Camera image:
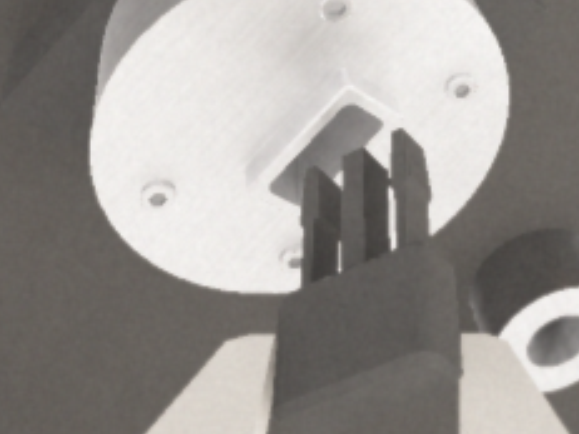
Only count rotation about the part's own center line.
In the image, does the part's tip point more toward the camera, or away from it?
away
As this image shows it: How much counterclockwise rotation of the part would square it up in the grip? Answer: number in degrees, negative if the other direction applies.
-28
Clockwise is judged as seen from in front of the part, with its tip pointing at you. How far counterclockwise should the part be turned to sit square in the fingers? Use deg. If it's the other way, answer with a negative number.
28
